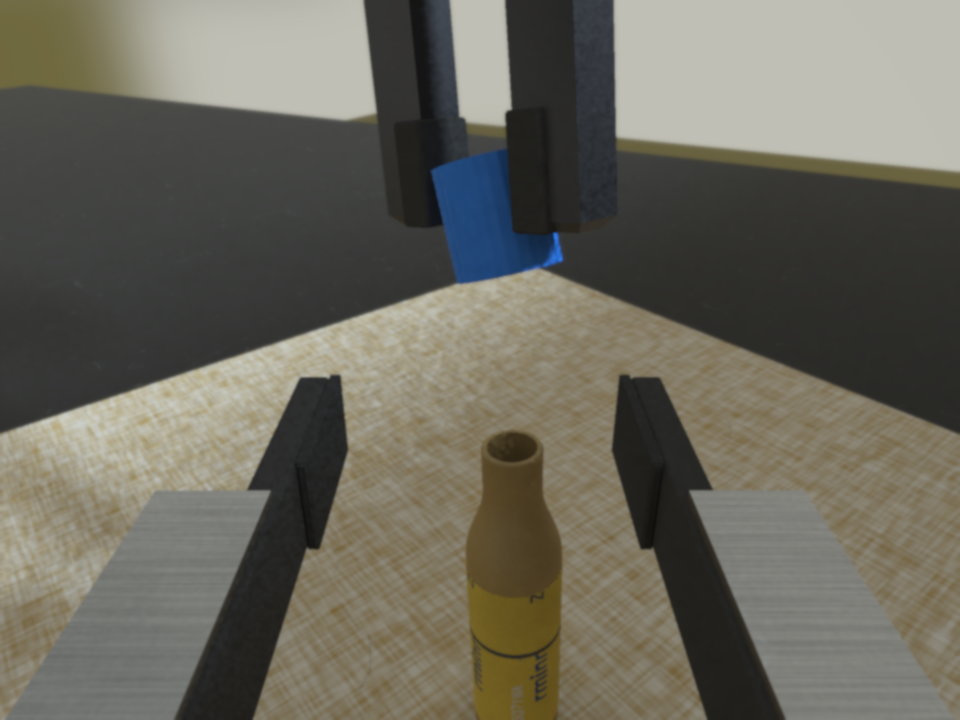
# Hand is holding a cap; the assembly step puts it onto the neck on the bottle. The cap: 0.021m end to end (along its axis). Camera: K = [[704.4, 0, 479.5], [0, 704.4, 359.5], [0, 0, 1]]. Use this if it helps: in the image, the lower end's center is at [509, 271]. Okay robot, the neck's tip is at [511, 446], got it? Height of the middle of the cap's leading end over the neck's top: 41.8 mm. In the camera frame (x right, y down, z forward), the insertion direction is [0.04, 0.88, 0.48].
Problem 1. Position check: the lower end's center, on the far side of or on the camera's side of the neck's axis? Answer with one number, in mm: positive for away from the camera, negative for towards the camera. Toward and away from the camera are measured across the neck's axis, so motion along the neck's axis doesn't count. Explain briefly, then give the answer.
Lower end at [509, 271], neck at [511, 446]
Gap along the axis ≈ 41.8 mm
Pushed straight on, it lands at [512, 451]
Its miss has a component of 4.2 px towards the camera
Scale that way ≈ 2.7 px/mm
Offset = 4.2 / 2.7 = 1.6 mm
=> -1.6
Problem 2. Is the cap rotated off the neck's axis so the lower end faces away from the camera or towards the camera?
towards
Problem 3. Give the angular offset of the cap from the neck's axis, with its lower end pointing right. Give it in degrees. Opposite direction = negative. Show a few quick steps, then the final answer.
Lower end at [509, 271]
20 mm back along its center line: [486, 165]
If it were straight, that would be at [507, 165]
The difference has a component of 22.0 px left
At about 5.54 px/mm, that's 22.0 / 5.54 = 4.0 mm
Its back end leans asin(4.0 / 20) = 12° that way, so its lower end points right
=> +12
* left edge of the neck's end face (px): [480, 447]
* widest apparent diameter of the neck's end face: 62 px
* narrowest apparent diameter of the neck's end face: 37 px
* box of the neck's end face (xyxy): [481, 429, 543, 465]
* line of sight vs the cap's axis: 86°
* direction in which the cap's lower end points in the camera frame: [0.22, 0.96, 0.18]
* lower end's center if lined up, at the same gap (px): [509, 268]
